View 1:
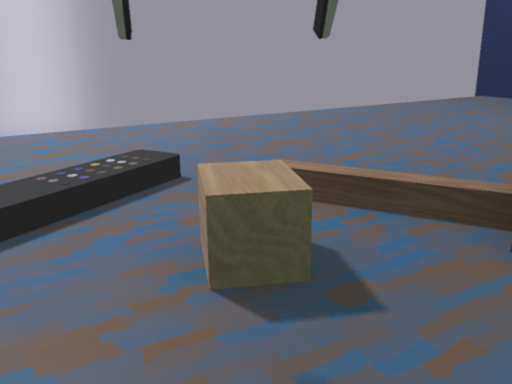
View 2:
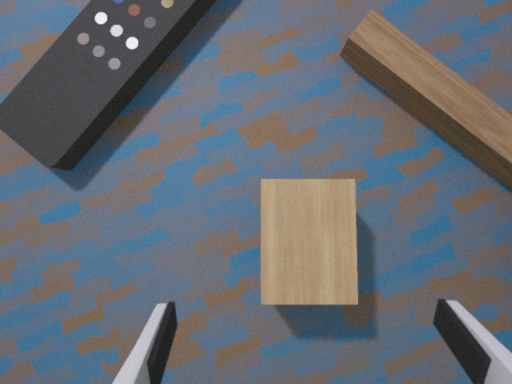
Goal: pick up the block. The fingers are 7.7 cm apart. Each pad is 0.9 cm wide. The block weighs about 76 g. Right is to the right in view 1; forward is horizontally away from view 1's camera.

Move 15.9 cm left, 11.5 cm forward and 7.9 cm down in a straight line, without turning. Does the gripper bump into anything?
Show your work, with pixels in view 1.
Path of the gripper's tip: (226, 35) to (10, 163)
Height above the table: 10.9 cm to 3.0 cm
Nothing is in the way.
Answer: No
